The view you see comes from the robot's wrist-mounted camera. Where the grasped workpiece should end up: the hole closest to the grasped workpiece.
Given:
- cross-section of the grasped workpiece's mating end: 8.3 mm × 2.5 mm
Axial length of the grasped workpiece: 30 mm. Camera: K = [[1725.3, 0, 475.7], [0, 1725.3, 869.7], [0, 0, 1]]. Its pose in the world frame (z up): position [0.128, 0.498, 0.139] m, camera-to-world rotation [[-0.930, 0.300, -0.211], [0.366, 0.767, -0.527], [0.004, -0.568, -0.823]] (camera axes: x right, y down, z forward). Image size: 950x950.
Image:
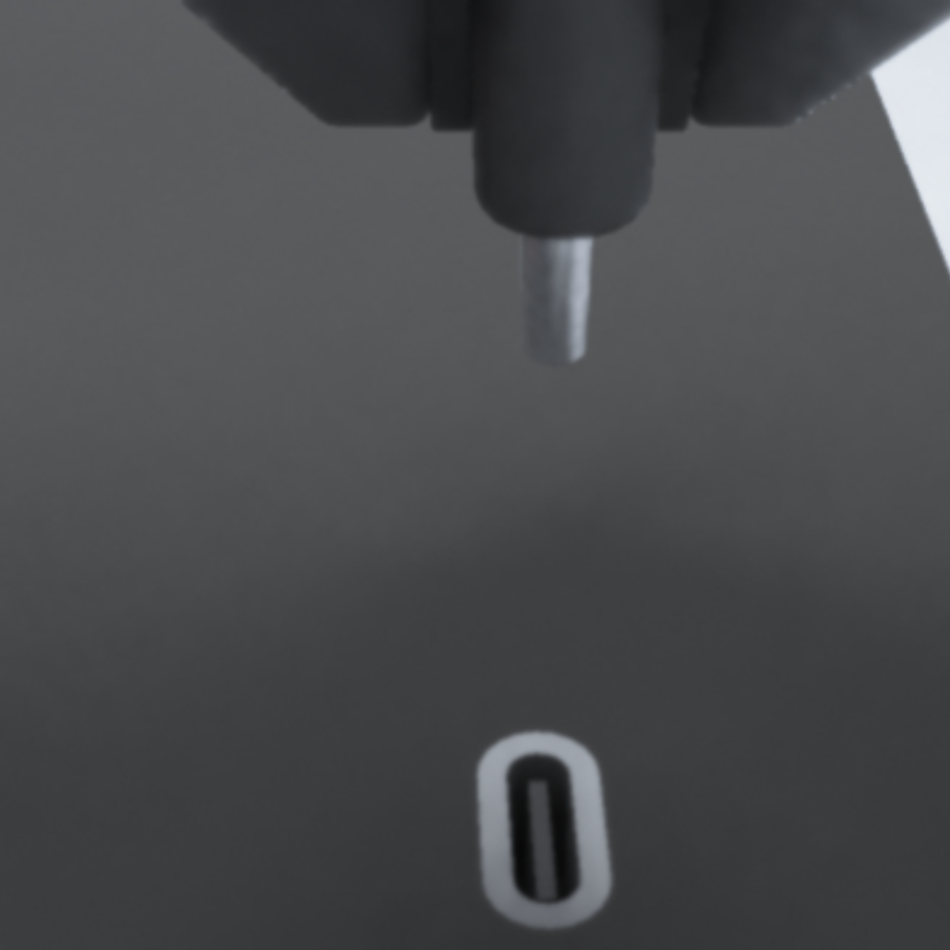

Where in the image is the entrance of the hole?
(542, 826)

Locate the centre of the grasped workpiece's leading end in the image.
(551, 310)

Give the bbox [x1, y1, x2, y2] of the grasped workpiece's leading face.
[519, 255, 585, 368]

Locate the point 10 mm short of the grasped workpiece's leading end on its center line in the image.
(561, 59)

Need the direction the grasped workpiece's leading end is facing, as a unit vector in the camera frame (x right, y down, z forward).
[0.00, 0.65, 0.76]

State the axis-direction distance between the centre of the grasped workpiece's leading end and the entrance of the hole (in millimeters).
17

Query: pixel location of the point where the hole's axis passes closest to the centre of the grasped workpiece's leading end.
(556, 514)

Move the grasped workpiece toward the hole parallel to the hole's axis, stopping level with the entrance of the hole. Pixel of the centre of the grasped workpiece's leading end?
(540, 621)

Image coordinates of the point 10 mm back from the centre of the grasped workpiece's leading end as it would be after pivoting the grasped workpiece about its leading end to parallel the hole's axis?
(561, 59)

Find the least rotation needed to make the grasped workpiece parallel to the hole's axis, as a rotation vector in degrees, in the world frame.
[0, 0, 0]

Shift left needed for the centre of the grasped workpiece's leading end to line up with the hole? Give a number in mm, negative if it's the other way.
0

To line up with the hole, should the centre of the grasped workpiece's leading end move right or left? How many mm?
0 mm

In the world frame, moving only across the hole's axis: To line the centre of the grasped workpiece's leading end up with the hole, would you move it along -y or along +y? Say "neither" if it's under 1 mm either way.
+y

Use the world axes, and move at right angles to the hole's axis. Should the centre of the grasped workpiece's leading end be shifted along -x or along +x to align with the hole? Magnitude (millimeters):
5 mm +x

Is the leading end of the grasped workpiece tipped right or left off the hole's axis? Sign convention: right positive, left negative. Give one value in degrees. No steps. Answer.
0

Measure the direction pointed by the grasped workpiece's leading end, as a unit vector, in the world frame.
[0.03, 0.09, -1.00]

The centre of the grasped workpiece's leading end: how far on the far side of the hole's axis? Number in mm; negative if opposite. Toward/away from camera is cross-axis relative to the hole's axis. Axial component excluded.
13

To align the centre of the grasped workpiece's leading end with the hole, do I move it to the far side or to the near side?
near side

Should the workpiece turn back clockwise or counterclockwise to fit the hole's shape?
counterclockwise

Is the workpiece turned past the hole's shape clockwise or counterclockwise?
clockwise
